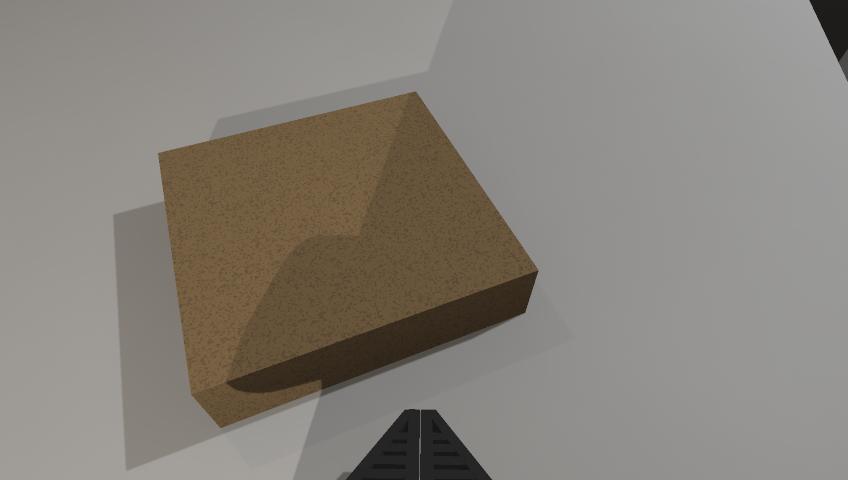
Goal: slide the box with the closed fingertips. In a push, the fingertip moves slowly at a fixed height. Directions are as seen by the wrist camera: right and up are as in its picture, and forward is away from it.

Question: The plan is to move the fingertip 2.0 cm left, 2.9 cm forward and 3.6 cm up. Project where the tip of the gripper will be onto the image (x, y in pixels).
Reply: (363, 291)

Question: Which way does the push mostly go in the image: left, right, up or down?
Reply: up

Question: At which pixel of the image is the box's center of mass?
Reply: (335, 230)

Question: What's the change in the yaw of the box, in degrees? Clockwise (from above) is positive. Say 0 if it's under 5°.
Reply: 0

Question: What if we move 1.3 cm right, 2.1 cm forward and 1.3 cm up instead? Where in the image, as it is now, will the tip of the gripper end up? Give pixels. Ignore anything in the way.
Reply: (460, 362)
